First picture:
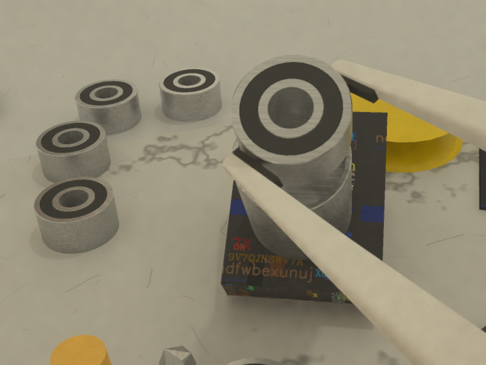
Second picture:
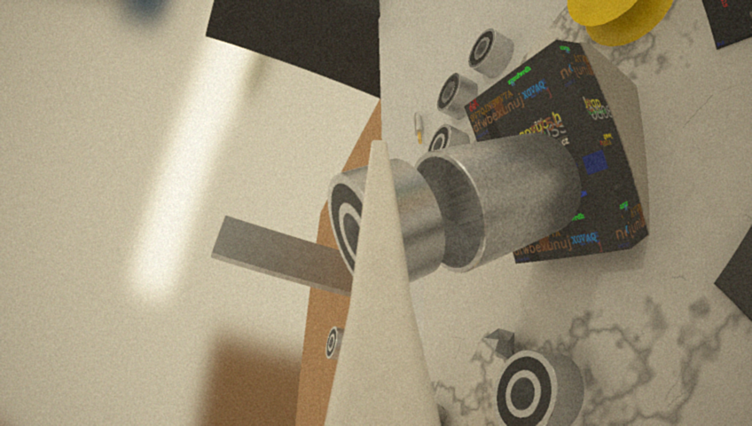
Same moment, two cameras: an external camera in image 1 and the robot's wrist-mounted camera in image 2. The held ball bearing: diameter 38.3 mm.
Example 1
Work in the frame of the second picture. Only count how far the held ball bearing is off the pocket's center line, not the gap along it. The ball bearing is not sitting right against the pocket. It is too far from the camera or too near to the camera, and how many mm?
Too near to the camera, by 2.3 mm.
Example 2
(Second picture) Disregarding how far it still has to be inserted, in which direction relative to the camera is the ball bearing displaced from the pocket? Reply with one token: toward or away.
toward
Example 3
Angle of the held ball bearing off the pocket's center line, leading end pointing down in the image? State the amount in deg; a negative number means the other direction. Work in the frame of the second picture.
-3
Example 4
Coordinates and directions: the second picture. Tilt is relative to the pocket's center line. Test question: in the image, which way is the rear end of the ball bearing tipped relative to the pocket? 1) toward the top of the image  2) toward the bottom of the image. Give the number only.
2
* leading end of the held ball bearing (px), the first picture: [294, 132]
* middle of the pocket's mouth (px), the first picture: [290, 156]
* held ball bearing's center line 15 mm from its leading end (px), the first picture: [291, 112]
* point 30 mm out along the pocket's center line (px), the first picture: [283, 115]
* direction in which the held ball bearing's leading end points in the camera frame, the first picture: [0.14, 0.35, 0.93]
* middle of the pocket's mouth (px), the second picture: [442, 213]
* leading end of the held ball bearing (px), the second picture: [406, 217]
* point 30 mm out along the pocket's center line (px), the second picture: [363, 237]
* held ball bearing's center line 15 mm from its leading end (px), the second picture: [365, 232]
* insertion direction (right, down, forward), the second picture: [0.88, -0.24, 0.40]
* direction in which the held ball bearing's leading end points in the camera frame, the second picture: [0.86, -0.29, 0.41]
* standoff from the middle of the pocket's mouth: 0.0149 m
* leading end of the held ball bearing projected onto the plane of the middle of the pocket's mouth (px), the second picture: [444, 206]
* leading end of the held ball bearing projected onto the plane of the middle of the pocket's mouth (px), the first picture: [297, 152]
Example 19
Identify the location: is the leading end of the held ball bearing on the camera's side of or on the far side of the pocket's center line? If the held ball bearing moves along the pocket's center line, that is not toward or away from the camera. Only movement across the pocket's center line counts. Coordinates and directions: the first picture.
far side
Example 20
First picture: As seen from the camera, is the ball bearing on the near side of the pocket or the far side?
far
